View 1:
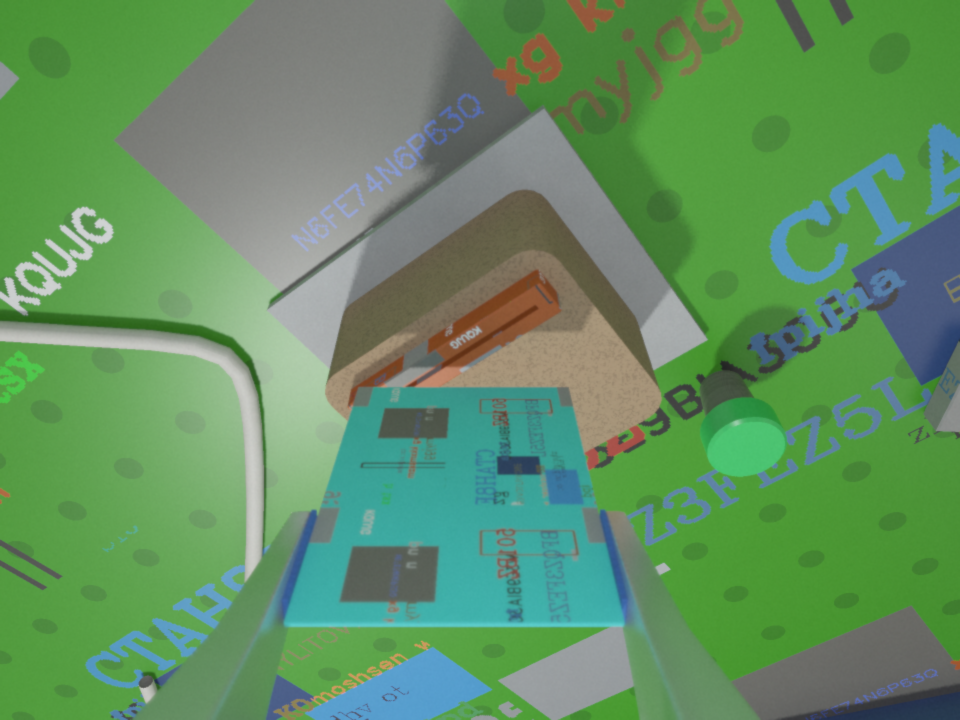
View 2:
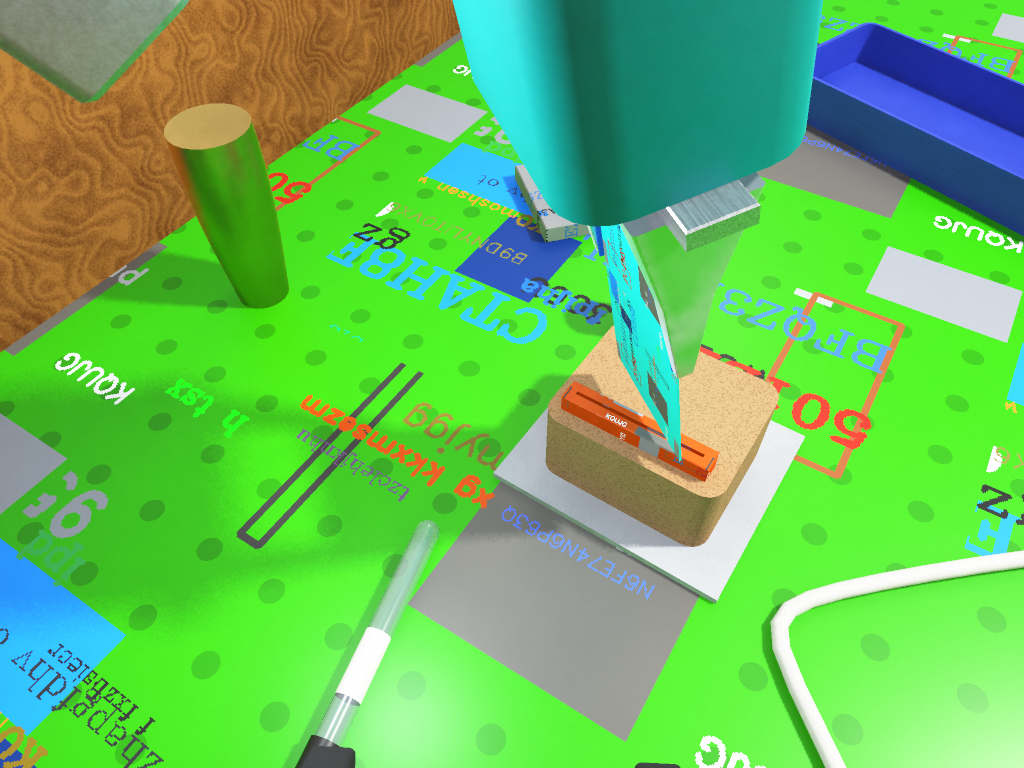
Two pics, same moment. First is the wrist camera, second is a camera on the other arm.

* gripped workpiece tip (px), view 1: (463, 388)
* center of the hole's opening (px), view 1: (450, 361)
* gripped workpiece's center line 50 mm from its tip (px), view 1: (459, 497)
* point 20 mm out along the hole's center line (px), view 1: (448, 410)
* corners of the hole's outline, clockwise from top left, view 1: (370, 408), (532, 306), (536, 310), (374, 411)
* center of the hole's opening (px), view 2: (638, 423)
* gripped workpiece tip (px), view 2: (648, 405)
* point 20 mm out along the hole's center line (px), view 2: (644, 389)
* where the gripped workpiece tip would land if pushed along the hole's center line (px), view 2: (646, 413)
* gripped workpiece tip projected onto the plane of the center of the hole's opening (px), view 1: (463, 377)

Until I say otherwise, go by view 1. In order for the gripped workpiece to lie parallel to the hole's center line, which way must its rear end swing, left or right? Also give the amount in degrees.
right, 1 degree

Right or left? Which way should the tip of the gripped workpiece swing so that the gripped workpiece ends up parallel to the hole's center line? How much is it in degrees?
left, 1 degree

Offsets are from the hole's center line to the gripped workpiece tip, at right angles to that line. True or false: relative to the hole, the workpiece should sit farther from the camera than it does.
False

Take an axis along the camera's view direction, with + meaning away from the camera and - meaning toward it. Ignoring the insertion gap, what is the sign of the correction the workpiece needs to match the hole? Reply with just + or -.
-

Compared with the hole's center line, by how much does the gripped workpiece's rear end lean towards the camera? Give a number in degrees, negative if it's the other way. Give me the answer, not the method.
11

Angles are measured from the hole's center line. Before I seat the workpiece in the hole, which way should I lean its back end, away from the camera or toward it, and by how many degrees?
Away from the camera, by 11 degrees.

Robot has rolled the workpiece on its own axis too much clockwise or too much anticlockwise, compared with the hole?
clockwise

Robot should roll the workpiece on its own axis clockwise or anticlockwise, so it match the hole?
anticlockwise

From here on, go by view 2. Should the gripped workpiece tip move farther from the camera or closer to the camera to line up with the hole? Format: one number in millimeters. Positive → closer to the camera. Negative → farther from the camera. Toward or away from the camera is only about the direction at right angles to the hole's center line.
6

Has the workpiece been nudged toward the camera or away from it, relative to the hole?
Away from it

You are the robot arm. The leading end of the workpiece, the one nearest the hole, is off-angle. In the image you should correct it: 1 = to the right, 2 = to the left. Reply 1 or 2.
2

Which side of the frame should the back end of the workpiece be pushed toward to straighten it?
Right
